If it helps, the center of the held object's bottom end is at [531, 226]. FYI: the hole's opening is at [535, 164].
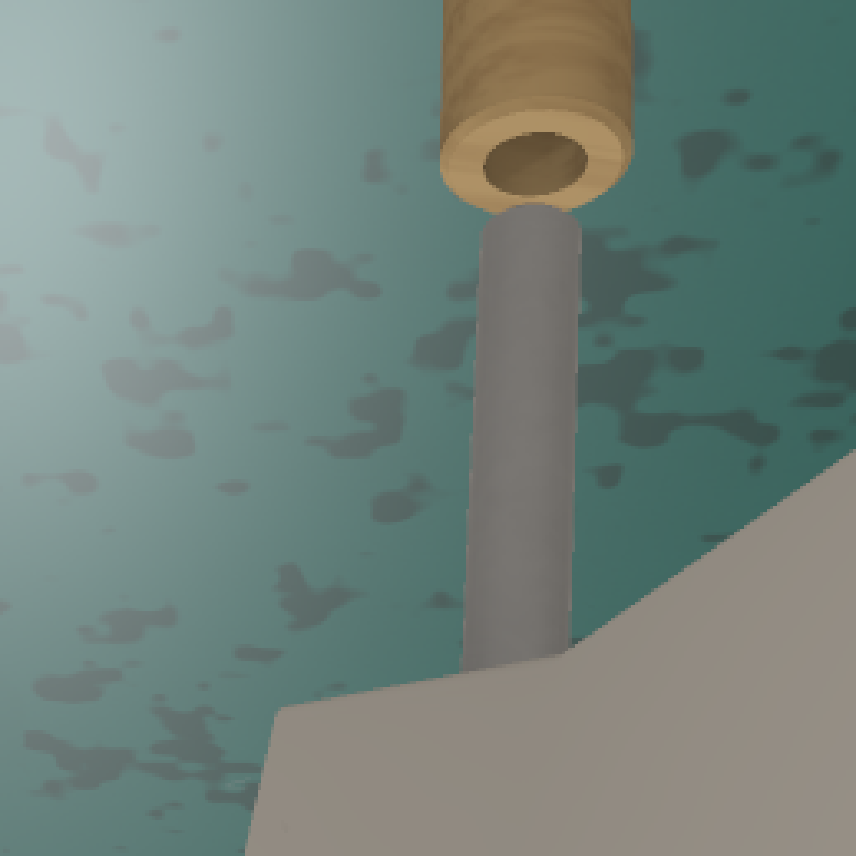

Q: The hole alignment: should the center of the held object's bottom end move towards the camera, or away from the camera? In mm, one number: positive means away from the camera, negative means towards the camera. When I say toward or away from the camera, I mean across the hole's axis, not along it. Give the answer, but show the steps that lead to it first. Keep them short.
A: Leading end at [531, 226], hole at [535, 164]
Gap along the axis ≈ 4.8 mm
Pushed straight in, it lands at [531, 133]
Its miss has a component of 31.0 px towards the camera
Scale that way ≈ 15.18 px/mm
Offset = 31.0 / 15.18 = 2.0 mm
So: 2.0
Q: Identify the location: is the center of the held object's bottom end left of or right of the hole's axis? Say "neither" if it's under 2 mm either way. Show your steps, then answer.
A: Leading end at [531, 226], hole at [535, 164]
Gap along the axis ≈ 4.8 mm
Pushed straight in, it lands at [531, 133]
Its miss has a component of 3.8 px left
Scale that way ≈ 24.85 px/mm
Offset = 3.8 / 24.85 = 0.2 mm
So: neither
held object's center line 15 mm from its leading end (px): [519, 540]
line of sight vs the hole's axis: 52 deg
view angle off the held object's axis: 53 deg
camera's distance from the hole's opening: 12.5 cm
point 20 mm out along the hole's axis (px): [532, 570]
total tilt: 1 deg
